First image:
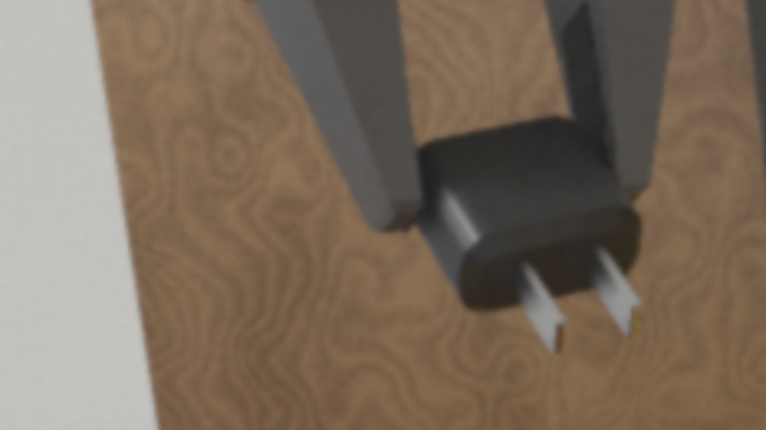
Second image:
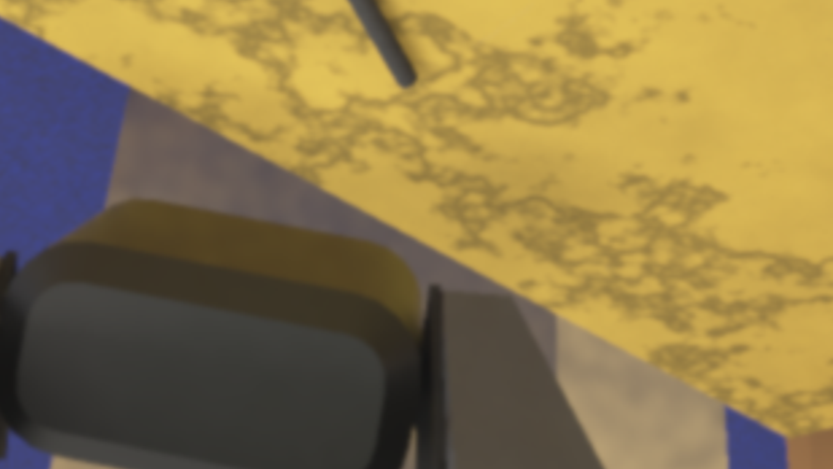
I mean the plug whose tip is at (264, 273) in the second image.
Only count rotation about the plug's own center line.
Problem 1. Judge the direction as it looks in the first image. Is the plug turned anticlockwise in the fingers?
Yes
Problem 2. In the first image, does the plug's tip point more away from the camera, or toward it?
Toward
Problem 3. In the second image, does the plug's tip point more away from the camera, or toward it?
Away
